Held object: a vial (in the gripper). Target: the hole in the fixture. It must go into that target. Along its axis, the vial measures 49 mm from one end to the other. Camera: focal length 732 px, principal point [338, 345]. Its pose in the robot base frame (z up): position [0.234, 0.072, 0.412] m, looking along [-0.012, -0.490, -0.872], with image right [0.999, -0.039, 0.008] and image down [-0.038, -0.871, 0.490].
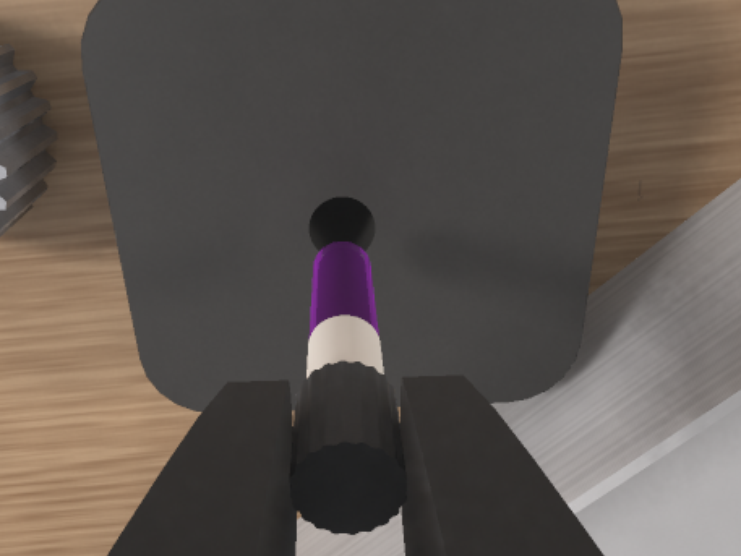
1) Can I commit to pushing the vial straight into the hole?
Yes. It's lined up and straight, so push it straight in.

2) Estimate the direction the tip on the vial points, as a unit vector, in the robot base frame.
[0.00, 0.00, -1.00]

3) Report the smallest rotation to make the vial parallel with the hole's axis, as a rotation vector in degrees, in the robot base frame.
[0, 0, 0]

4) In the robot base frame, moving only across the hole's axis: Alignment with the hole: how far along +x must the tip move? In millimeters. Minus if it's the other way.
0.2

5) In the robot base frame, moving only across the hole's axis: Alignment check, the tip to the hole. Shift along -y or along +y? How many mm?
+y, 0.8 mm
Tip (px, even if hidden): [341, 265]
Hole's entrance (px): [342, 229]
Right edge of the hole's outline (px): [375, 227]
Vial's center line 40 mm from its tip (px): [346, 428]
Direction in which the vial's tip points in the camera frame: [-0.01, -0.49, 0.87]
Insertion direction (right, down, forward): [-0.01, -0.49, 0.87]
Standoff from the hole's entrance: 13.0 mm
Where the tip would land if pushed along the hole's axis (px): [341, 233]
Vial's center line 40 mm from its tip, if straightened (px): [346, 428]
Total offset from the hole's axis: 0.8 mm
